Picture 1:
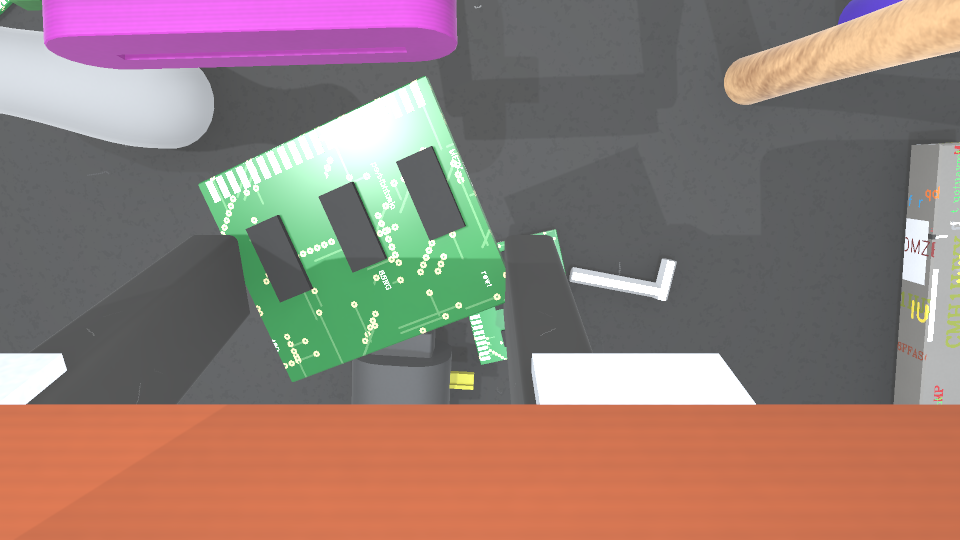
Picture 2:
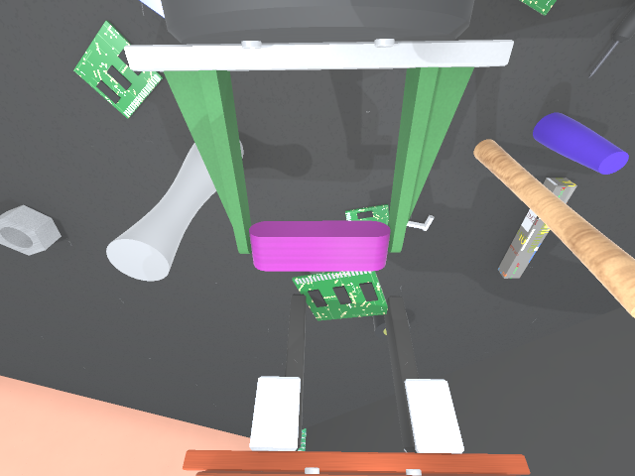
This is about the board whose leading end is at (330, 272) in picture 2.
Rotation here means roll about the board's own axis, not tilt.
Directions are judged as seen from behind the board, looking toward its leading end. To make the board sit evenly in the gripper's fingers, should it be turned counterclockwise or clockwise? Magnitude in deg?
9 deg clockwise
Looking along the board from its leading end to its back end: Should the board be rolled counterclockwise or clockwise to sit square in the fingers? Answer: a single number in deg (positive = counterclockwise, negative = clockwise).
9
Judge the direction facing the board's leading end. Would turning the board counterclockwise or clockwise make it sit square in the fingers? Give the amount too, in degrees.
9 deg counterclockwise
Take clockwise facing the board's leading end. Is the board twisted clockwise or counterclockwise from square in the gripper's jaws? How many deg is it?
9 deg clockwise
